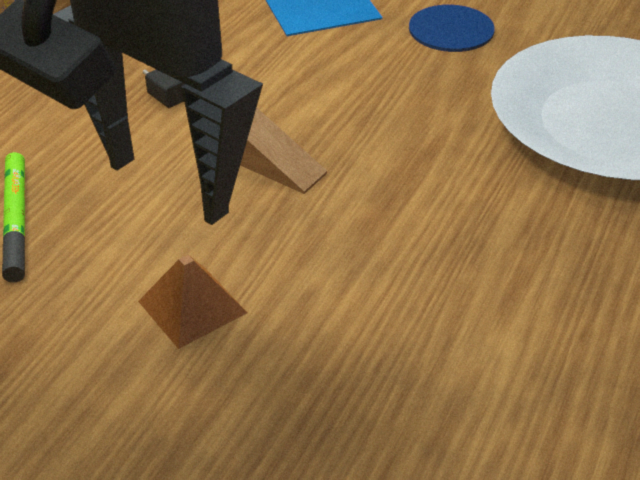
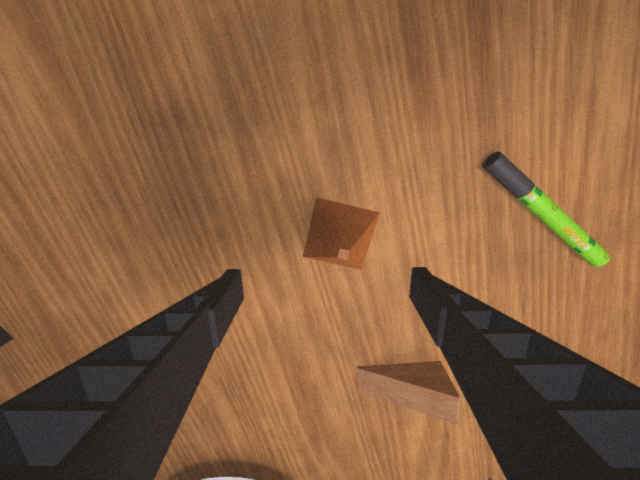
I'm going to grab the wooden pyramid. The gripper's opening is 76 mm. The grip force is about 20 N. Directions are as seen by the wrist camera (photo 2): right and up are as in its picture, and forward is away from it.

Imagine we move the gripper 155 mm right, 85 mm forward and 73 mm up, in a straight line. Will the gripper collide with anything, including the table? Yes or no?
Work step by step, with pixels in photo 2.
Path of the gripper's tip: (325, 283) to (528, 170)
Height above the table: 128 mm to 22 mm
Nothing is in the way.
Answer: No

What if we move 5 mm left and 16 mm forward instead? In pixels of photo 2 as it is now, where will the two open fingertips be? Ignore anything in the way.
(242, 279) and (391, 277)

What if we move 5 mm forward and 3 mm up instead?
(245, 277) and (406, 275)

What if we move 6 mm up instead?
(242, 272) and (410, 270)

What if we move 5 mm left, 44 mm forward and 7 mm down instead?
(254, 285) and (379, 284)

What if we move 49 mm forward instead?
(264, 272) and (384, 270)

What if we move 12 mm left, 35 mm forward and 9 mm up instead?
(238, 258) and (369, 257)

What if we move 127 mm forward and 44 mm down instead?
(281, 310) and (364, 310)
